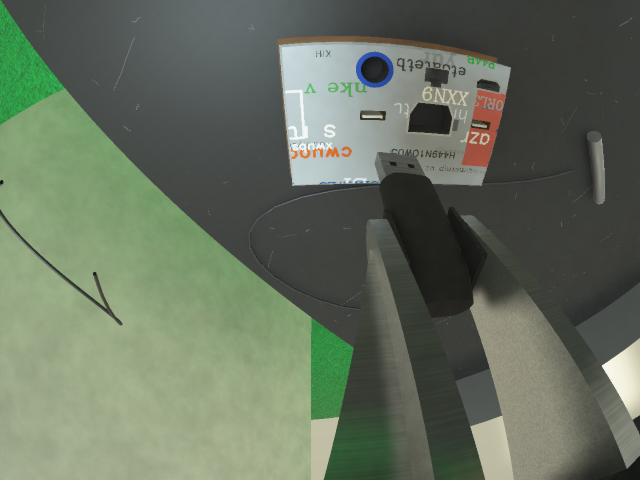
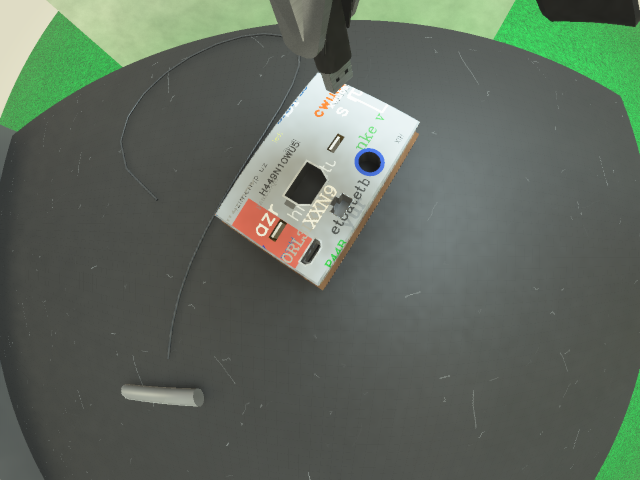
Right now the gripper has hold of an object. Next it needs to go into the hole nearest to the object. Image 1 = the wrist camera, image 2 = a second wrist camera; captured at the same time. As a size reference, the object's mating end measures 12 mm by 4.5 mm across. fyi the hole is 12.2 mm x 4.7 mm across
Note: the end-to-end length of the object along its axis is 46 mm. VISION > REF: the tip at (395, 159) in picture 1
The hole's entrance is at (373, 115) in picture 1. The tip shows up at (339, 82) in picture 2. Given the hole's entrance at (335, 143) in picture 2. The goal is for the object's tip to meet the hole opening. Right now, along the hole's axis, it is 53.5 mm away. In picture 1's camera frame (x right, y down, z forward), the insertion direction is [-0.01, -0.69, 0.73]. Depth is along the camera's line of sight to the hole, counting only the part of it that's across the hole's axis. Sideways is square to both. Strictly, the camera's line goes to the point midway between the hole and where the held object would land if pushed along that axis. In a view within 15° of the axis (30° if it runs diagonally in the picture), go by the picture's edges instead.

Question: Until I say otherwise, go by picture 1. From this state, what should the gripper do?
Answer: Tilt the object's back end 4.1° to the right and 6.5° nearer to the camera, pivoting on its tip. Twist it 6.7° anticlockwise, as seen from its back end. Shift the object 1.4 mm to the right and 4.1 mm further from the camera. Then guide it straight in.
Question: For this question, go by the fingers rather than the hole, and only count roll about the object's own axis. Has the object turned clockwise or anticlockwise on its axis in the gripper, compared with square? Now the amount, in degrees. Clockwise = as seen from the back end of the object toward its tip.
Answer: Clockwise, 8.5°
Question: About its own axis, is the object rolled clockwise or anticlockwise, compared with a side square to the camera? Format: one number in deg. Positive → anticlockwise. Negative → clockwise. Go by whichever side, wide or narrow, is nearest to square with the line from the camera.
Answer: -33.4
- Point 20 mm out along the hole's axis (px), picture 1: (382, 129)
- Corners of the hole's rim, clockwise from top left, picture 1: (360, 110), (386, 111), (385, 120), (360, 119)
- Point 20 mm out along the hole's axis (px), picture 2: (333, 126)
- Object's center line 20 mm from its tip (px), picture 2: (330, 45)
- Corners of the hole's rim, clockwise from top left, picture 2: (337, 133), (344, 136), (333, 153), (326, 149)
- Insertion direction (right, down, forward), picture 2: [0.10, 0.09, 0.99]
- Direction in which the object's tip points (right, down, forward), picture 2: [0.21, 0.16, 0.96]
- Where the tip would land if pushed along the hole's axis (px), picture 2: (342, 140)
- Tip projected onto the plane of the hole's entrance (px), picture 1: (366, 109)
